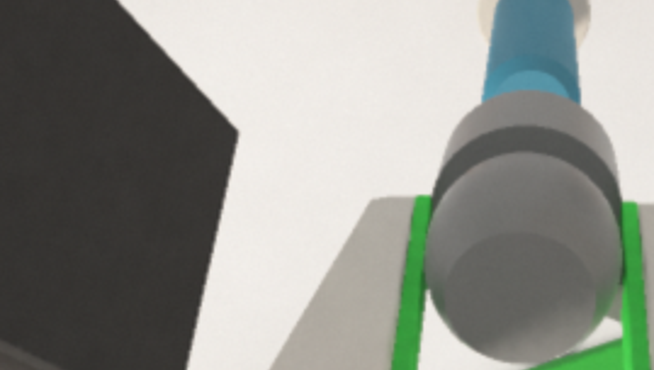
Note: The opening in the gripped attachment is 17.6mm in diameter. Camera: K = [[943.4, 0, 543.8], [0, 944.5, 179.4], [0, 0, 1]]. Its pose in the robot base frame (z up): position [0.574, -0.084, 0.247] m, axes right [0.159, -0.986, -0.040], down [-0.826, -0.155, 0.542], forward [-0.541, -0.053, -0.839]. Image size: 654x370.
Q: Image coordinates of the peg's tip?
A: [531, 106]

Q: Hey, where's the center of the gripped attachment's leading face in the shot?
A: [529, 172]

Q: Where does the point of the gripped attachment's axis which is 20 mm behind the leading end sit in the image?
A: [524, 238]

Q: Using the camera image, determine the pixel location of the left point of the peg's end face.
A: [492, 105]

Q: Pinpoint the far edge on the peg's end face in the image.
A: [530, 141]

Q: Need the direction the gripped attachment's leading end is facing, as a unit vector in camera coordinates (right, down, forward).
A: [0.02, -0.39, 0.92]

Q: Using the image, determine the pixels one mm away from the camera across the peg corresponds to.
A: 5.5

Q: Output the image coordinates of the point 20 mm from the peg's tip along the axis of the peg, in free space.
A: [530, 159]

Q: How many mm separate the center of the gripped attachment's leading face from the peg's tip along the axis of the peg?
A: 29.7 mm

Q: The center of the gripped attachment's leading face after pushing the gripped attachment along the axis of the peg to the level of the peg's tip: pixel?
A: [531, 91]

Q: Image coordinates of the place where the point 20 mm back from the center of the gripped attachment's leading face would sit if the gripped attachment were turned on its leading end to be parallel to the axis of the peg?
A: [527, 249]

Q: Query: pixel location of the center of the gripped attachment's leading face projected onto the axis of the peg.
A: [529, 190]

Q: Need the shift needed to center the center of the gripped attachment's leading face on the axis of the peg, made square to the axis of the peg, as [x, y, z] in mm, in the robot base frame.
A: [-2.7, -0.3, 0.3]

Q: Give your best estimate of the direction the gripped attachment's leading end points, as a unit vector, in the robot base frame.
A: [-0.17, 0.00, -0.99]

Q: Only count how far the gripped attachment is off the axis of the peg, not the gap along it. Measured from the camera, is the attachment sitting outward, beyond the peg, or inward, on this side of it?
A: Inward

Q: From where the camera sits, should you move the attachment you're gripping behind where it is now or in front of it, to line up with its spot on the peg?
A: Behind

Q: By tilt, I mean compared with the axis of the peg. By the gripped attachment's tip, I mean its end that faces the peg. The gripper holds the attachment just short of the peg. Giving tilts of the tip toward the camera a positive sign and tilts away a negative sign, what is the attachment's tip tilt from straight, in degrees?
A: -4°

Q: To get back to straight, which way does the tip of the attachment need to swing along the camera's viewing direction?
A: Toward the camera

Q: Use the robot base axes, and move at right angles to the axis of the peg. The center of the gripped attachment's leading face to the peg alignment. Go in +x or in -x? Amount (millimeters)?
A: 2.7 mm -x

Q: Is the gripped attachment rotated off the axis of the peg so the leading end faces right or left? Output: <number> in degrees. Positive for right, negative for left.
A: 1
